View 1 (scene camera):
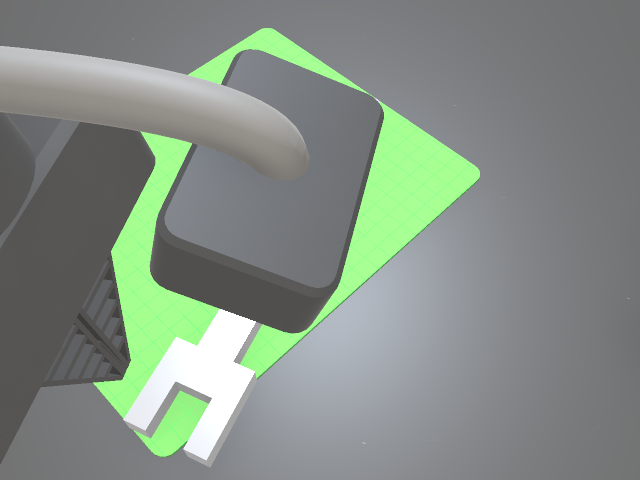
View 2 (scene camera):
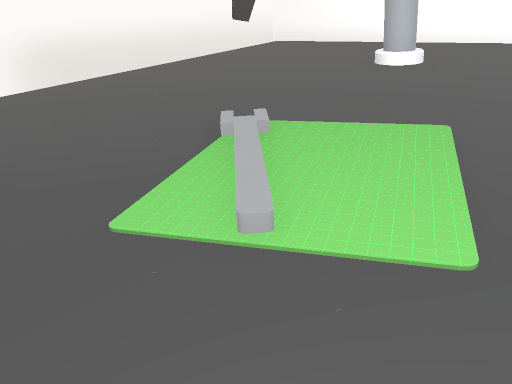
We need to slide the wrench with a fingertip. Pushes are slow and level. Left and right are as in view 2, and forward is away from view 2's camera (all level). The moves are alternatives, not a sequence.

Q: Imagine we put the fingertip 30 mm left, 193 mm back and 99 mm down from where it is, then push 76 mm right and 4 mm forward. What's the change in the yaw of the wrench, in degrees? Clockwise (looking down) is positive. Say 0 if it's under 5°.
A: -23

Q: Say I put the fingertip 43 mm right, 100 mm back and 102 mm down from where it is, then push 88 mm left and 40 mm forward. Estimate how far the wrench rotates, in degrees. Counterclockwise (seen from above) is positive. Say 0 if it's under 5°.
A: 22

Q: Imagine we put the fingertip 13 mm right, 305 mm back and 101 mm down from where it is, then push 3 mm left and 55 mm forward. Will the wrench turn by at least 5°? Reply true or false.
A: false

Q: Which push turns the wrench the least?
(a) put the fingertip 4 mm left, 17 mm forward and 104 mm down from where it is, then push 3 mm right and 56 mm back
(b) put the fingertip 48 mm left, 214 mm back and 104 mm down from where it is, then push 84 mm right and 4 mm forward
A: (a)
